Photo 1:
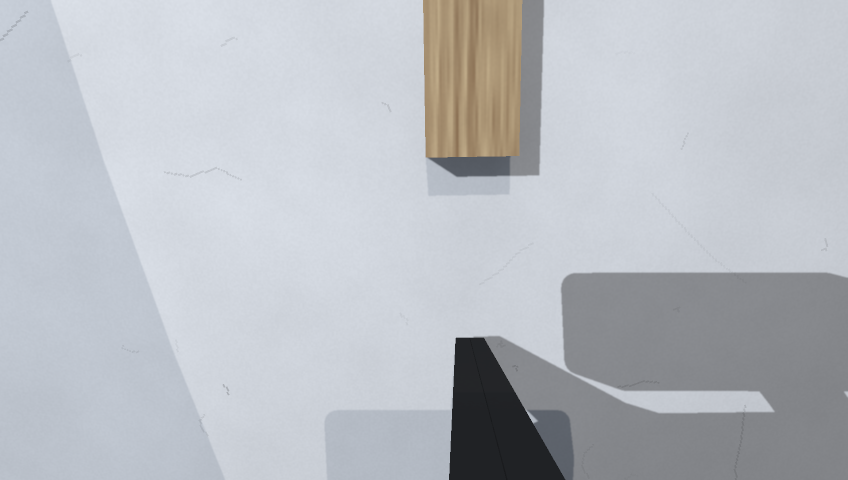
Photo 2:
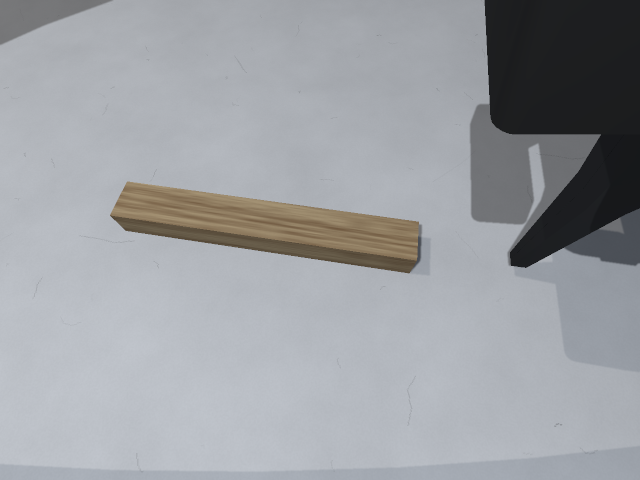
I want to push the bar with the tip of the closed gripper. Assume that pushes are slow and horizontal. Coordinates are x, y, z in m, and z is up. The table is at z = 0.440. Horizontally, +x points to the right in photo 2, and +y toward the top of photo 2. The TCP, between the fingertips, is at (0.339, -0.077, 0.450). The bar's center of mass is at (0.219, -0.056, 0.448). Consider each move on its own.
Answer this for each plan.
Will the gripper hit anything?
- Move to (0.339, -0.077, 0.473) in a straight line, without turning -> No.
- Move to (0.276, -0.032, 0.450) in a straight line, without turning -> No.
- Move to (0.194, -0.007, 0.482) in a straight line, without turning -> No.
